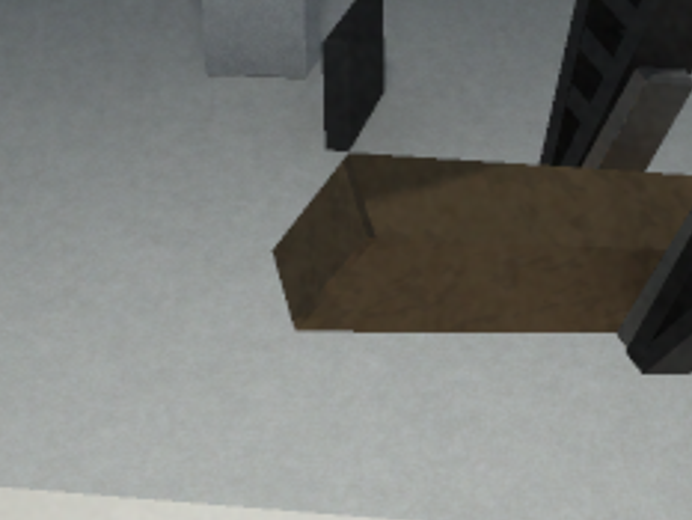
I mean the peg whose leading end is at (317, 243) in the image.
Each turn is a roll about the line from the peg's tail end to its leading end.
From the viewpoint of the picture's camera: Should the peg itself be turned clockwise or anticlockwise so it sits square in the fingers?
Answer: Anticlockwise

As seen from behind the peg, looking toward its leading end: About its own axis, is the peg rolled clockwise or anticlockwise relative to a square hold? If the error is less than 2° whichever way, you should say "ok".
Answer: Anticlockwise

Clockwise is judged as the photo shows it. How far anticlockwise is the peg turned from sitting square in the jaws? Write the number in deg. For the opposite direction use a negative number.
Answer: -17

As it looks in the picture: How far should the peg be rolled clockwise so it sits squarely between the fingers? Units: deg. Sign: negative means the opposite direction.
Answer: -17
